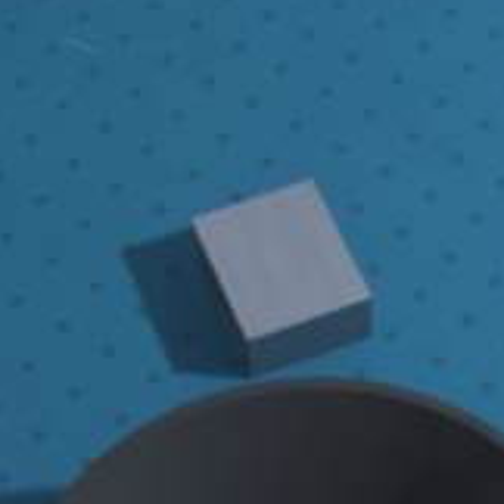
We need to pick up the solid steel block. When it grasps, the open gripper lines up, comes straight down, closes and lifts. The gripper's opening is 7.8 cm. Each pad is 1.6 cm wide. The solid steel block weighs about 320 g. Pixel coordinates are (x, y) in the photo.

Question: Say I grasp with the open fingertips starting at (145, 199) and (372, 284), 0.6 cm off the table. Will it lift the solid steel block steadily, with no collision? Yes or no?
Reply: No
